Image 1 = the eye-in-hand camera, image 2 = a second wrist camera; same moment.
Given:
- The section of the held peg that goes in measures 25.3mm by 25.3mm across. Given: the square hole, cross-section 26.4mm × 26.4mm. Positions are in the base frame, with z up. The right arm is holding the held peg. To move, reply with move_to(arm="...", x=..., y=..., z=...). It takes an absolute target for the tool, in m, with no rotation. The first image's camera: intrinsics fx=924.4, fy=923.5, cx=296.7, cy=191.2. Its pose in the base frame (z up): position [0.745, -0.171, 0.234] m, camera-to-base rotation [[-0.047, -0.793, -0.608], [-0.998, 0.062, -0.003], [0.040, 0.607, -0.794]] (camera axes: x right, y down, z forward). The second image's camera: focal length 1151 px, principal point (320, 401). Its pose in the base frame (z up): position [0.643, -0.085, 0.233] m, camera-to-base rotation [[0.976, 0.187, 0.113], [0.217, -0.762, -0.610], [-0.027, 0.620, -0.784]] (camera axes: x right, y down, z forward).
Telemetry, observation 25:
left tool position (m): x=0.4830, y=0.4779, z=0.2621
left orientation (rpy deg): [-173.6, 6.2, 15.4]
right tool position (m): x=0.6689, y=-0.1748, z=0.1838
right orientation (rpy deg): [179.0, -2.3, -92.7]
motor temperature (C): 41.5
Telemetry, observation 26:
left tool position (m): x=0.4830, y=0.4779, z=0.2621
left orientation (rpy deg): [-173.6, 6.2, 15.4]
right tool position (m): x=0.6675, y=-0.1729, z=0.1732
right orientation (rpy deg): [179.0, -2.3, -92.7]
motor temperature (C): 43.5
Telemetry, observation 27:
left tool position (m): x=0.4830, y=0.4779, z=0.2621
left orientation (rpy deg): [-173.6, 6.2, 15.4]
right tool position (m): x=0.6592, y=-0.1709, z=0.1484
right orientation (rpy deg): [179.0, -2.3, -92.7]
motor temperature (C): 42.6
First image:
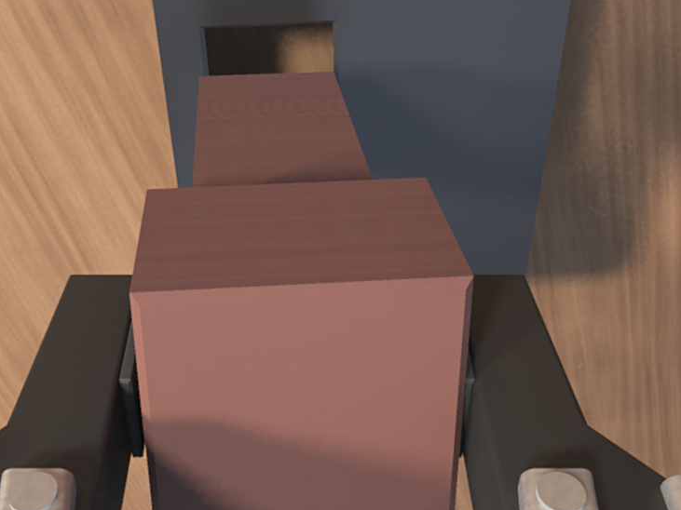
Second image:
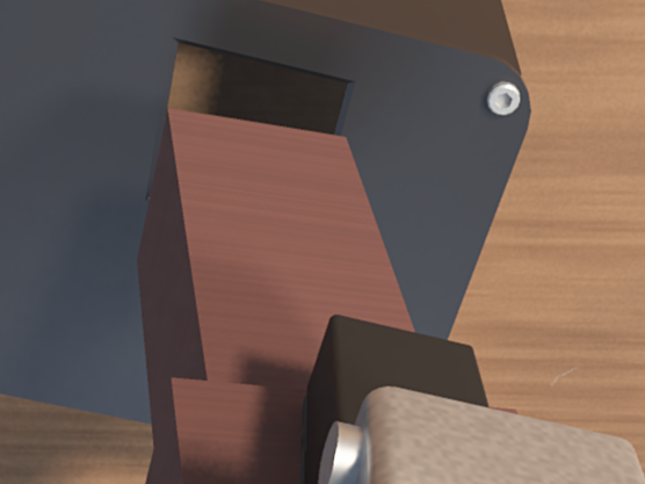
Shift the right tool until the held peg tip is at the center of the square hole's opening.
move_to(arm="right", x=0.6591, y=-0.1720, z=0.1288)
